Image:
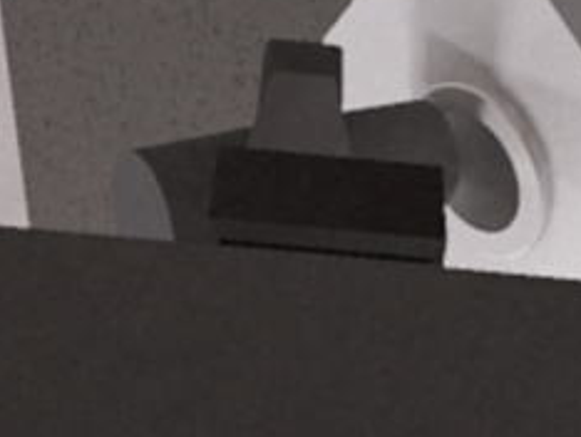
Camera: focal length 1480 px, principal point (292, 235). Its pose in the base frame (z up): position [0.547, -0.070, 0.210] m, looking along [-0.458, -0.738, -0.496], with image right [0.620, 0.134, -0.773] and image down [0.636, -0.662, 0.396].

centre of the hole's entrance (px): (471, 172)
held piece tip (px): (427, 153)
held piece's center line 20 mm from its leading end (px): (284, 188)
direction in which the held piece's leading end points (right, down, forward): [0.87, -0.23, 0.44]
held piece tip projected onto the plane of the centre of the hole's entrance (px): (436, 148)
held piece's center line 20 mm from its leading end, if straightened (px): (300, 217)

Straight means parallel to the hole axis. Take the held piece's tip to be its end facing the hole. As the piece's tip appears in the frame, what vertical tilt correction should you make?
Tip tilted up

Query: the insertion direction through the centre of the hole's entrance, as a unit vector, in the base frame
[0.00, 0.00, -1.00]

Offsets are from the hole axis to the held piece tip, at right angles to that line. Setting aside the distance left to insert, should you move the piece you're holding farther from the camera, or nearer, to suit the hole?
Nearer

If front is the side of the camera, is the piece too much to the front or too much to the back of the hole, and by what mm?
Too much to the back, 4.2 mm.

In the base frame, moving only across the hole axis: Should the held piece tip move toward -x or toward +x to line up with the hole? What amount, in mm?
6.1 mm +x

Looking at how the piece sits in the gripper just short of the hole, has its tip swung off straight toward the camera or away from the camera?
Its tip has swung 2.7° toward the camera.
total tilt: 11.5°
